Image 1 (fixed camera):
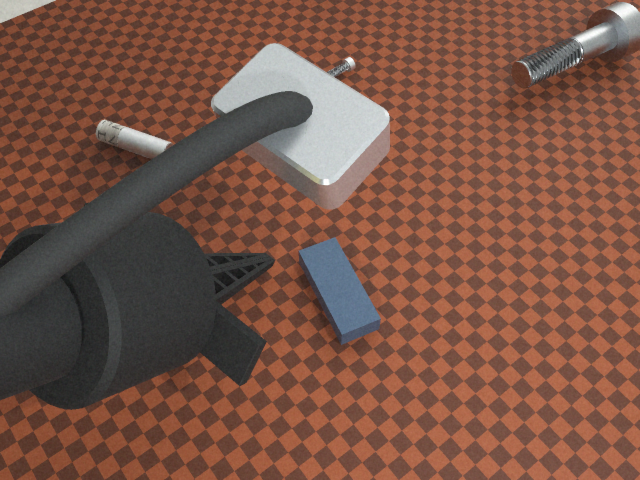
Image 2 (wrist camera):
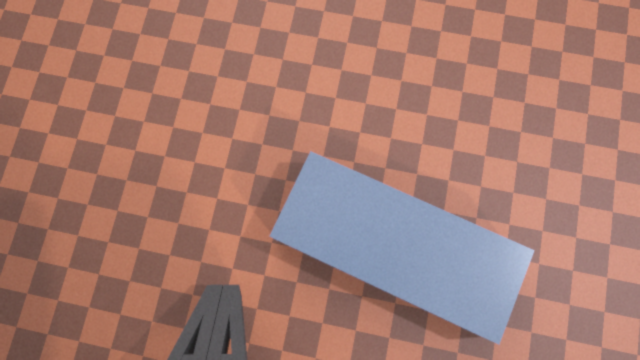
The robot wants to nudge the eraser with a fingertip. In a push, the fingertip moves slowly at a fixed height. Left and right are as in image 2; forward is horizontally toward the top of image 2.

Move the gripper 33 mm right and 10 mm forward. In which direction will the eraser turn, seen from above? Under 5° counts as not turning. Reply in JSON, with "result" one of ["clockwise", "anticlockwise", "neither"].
{"result": "clockwise"}
